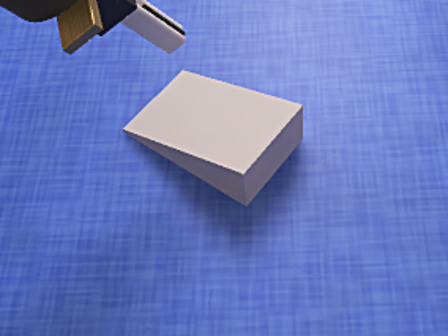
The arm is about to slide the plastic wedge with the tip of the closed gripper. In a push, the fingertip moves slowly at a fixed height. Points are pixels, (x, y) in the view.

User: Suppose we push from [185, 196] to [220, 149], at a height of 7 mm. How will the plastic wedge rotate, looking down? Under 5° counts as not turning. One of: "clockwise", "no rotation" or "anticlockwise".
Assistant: no rotation
